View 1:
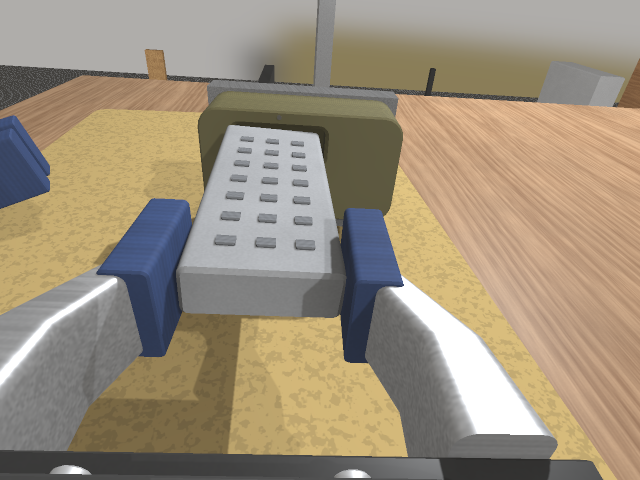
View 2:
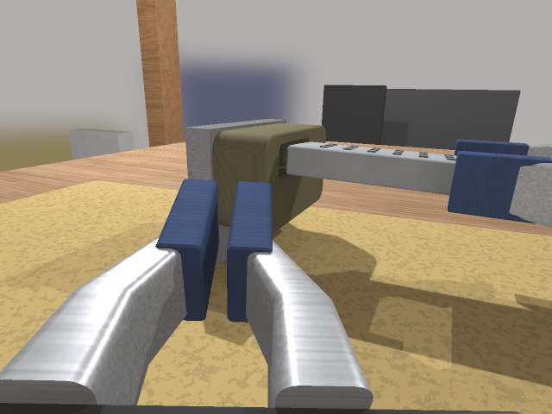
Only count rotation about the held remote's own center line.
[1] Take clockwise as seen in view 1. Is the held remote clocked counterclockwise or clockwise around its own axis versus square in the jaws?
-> Clockwise
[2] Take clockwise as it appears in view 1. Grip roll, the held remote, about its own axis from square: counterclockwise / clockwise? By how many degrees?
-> 3 degrees clockwise
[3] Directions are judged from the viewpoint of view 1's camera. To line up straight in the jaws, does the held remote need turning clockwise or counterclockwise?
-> Counterclockwise
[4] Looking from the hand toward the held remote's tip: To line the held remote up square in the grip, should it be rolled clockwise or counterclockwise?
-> Counterclockwise
